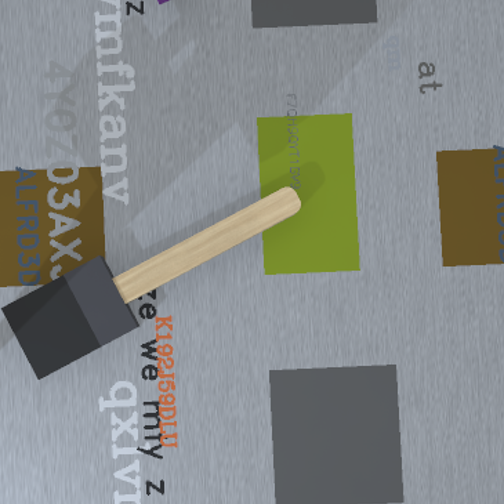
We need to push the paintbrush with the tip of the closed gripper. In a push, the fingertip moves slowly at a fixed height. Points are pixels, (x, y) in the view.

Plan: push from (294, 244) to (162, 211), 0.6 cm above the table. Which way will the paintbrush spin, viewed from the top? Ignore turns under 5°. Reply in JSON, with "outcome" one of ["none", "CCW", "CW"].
{"outcome": "CCW"}
